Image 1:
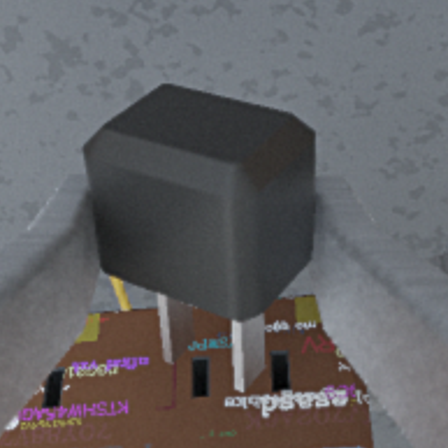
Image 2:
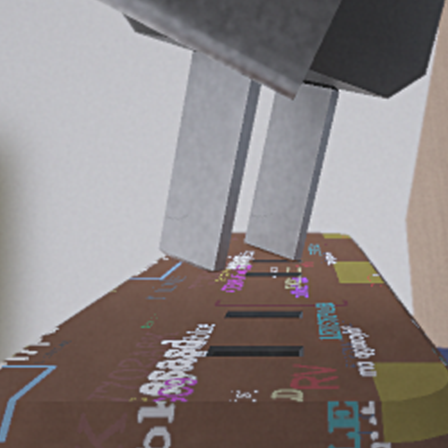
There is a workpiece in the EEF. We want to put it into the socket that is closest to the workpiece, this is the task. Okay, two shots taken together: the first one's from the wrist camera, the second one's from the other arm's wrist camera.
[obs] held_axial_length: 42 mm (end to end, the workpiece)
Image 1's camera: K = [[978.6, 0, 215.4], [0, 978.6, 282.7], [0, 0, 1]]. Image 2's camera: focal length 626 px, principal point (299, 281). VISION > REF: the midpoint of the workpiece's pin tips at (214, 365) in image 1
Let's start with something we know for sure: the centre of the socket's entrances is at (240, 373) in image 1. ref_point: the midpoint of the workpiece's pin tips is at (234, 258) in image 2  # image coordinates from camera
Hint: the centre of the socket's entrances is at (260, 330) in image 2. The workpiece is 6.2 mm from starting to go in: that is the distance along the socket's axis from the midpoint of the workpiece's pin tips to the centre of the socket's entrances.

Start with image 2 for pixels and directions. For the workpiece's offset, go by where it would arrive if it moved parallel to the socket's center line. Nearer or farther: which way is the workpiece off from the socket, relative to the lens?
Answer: Farther
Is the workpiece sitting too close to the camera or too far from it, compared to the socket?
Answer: Too far
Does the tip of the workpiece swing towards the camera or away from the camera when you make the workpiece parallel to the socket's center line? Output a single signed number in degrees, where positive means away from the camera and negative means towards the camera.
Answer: -5
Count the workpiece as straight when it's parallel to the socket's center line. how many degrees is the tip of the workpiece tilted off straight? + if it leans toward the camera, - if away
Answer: -5°
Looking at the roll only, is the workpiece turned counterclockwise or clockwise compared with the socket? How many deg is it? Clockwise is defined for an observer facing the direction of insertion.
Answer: 32 degrees clockwise
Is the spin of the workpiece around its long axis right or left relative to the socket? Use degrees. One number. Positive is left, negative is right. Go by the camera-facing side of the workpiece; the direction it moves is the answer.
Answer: 32
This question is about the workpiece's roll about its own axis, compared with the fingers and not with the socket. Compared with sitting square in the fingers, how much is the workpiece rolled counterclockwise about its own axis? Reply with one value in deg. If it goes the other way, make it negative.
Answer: -33
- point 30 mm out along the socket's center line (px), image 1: (217, 247)
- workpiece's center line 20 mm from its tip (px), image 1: (207, 259)
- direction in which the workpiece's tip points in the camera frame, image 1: [0.05, 0.80, 0.60]
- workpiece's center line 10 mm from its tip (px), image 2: (255, 153)
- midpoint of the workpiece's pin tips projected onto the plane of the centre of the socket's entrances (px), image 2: (235, 321)
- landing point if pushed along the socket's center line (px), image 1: (219, 388)
